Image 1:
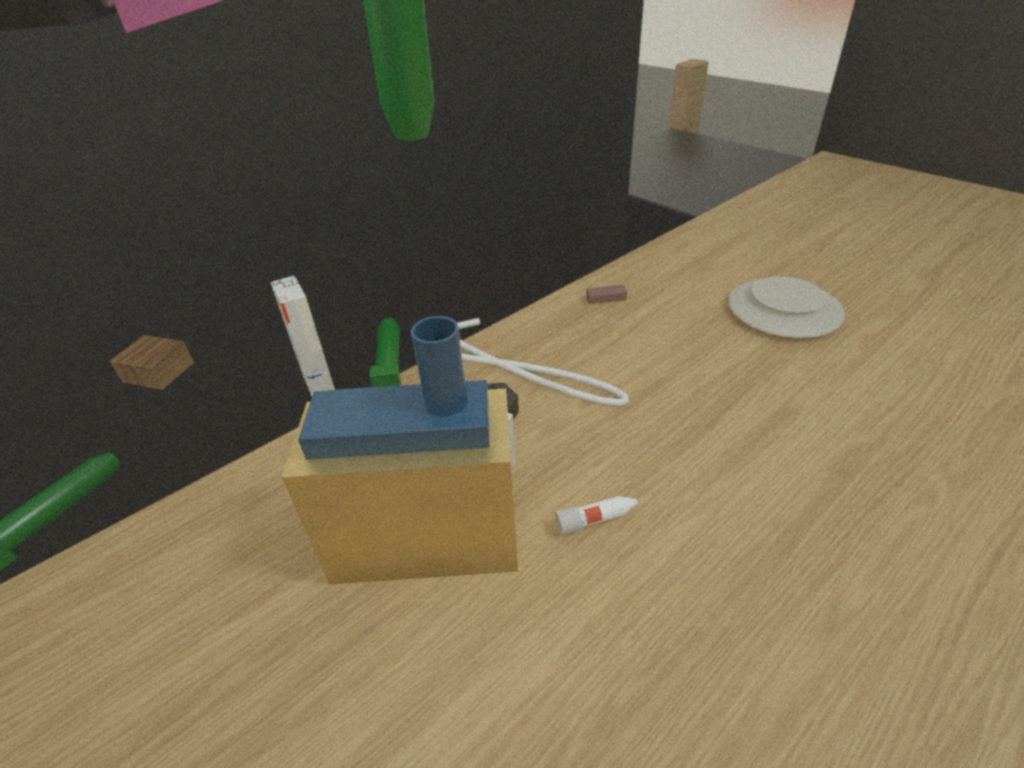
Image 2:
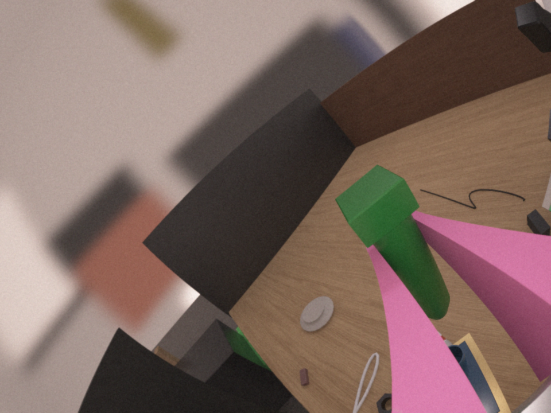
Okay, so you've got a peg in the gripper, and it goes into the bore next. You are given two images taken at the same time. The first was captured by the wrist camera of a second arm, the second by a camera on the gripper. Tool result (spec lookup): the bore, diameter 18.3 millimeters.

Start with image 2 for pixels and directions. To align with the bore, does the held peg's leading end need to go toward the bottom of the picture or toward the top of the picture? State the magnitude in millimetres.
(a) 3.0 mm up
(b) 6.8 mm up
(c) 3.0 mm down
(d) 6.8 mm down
c

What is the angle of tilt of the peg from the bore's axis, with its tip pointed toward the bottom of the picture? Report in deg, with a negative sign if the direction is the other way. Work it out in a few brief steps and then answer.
Tip at [438, 310]
50 mm back along its center line: [410, 258]
If it were straight, that would be at [411, 259]
The difference has a component of 1.5 px toward the top of the picture
At about 1.75 px/mm, that's 1.5 / 1.75 = 0.9 mm
Its upper end leans asin(0.9 / 50) = 1° that way, so its tip points toward the bottom of the picture
So: 1

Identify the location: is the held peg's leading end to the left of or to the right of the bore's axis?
Right
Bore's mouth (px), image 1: [434, 329]
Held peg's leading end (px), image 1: [411, 135]
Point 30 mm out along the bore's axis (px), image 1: [425, 268]
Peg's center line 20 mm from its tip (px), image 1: [403, 70]
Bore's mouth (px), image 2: [452, 356]
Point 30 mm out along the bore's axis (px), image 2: [447, 347]
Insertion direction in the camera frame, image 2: [0.67, 0.70, 0.24]
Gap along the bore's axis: 83.3 mm
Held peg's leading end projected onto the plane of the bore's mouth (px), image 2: [455, 349]
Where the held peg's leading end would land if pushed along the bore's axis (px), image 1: [441, 335]
